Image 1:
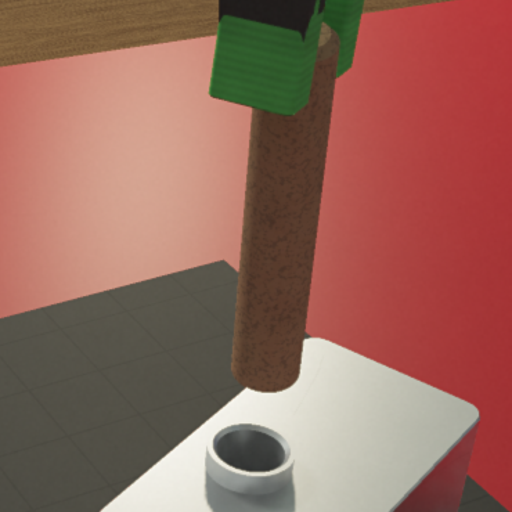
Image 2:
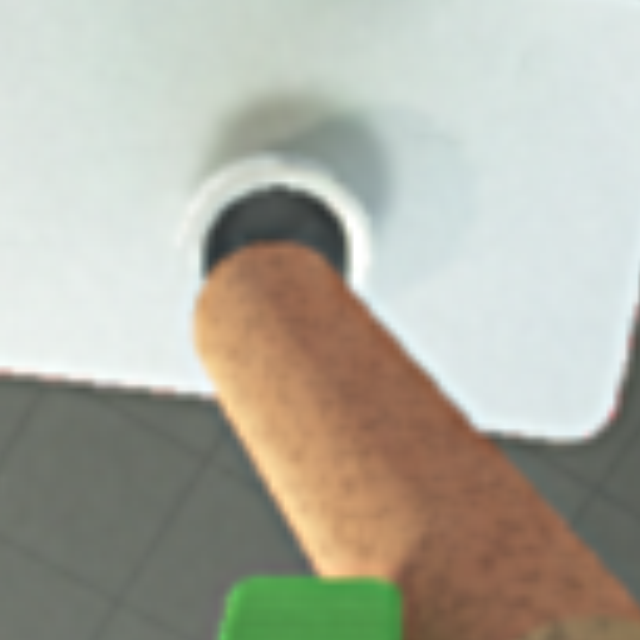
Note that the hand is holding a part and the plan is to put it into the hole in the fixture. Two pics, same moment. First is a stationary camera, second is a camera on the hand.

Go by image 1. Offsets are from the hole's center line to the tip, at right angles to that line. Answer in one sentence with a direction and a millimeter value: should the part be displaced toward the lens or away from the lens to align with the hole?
It should be displaced 1.6 mm toward the lens.
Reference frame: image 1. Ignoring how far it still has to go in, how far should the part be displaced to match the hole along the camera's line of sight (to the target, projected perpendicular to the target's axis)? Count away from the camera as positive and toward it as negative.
-1.6 mm
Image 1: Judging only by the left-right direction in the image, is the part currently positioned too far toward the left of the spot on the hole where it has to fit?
No
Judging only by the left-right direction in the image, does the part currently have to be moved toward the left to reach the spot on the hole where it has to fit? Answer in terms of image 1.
Yes
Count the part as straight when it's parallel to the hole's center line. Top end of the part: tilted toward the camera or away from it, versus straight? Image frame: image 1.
Toward
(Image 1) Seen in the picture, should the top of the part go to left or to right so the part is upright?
right
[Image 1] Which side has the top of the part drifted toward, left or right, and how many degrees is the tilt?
Left, 2°
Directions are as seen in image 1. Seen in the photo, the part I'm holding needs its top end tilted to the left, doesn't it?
No
